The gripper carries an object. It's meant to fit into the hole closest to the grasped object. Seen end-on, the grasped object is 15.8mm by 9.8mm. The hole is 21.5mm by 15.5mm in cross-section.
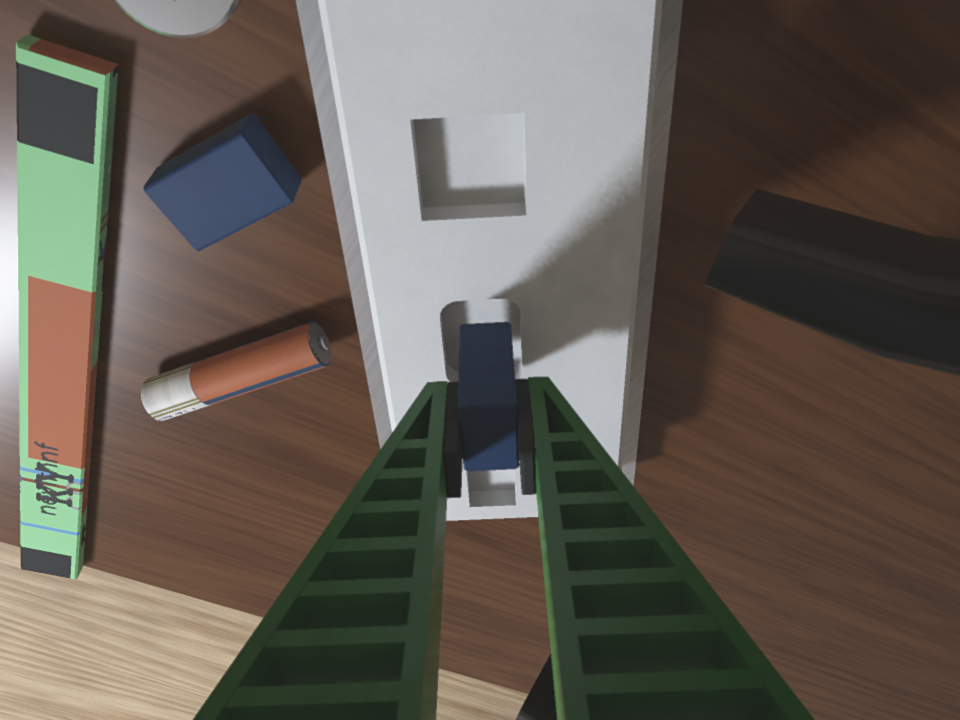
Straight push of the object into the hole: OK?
Yes. It's lined up and straight, so guide it straight in.
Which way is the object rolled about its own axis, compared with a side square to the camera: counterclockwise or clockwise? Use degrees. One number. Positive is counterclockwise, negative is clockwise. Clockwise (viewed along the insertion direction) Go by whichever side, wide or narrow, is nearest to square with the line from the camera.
1
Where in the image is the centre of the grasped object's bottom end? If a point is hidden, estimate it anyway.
[486, 354]
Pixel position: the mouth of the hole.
[482, 344]
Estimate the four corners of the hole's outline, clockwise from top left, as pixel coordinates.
[438, 301], [520, 297], [522, 384], [447, 388]
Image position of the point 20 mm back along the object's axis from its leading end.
[489, 425]
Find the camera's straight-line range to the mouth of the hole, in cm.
15.4 cm
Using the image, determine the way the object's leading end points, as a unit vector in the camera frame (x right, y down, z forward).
[-0.01, -0.63, 0.78]
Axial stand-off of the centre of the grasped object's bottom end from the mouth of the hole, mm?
3.0 mm
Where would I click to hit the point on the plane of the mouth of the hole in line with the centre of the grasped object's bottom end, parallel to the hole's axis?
[486, 344]
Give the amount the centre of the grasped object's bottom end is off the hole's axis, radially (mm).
0.9 mm
